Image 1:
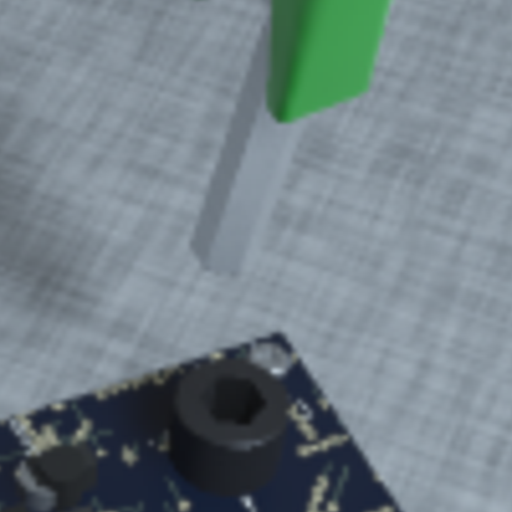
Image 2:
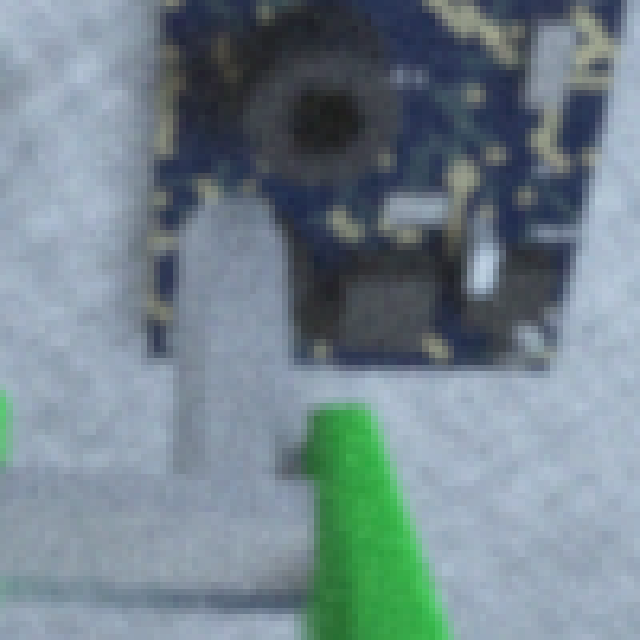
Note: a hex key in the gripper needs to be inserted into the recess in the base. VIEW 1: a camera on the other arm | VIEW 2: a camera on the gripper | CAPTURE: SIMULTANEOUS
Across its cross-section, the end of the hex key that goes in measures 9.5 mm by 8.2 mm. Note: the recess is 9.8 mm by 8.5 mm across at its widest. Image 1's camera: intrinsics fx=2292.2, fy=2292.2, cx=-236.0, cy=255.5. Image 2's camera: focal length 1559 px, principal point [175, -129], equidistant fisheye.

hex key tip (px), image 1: [220, 255]
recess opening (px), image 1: [233, 400]
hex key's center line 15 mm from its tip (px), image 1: [247, 179]
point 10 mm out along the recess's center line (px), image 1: [241, 357]
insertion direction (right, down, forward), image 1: [0.04, 0.66, 0.75]
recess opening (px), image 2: [323, 122]
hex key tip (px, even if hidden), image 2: [231, 235]
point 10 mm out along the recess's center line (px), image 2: [328, 175]
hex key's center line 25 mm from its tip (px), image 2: [233, 378]
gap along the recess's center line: 0.0215 m
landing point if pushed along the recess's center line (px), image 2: [230, 115]
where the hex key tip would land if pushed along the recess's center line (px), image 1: [204, 351]

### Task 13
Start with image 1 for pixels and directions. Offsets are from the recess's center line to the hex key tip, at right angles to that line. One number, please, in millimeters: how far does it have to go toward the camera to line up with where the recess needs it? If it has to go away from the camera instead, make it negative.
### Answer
+8.2 mm

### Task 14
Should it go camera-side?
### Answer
Yes.

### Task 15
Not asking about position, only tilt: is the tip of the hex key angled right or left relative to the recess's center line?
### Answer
left

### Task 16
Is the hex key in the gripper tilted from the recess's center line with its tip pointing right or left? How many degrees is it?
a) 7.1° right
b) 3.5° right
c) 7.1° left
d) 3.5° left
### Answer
c

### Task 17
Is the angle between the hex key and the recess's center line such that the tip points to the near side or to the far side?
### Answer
near side

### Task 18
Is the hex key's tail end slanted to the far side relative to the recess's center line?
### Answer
yes

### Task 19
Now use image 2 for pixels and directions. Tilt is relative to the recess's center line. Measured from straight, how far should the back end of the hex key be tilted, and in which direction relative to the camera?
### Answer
8.7°, away from the camera
